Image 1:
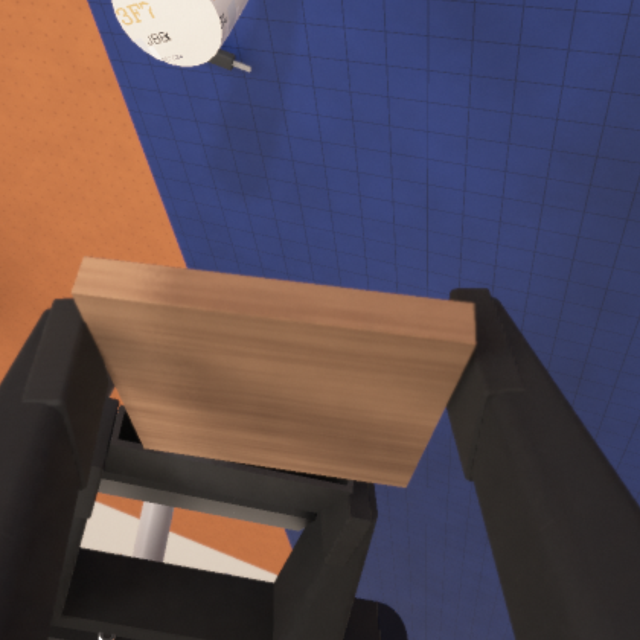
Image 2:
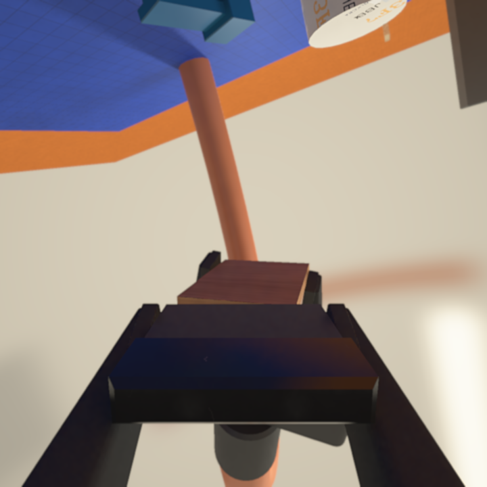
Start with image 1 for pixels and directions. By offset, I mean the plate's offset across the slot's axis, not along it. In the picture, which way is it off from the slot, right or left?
right
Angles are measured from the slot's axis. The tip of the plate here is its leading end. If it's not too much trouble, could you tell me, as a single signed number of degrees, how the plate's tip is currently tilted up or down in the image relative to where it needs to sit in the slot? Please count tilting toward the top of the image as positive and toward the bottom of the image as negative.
-4°
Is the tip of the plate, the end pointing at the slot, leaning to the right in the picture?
Yes
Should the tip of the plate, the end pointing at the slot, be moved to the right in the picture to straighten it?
No
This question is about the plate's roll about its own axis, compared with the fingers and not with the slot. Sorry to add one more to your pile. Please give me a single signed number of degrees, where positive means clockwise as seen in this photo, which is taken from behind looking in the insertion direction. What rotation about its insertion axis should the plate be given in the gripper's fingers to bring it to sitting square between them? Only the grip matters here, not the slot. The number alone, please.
-9
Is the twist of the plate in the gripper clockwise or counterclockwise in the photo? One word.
clockwise
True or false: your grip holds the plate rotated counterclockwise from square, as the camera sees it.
False
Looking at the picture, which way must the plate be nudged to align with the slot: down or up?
Up
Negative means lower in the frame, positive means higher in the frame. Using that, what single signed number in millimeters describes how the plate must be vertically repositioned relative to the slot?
+5.3 mm
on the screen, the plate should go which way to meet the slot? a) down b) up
b
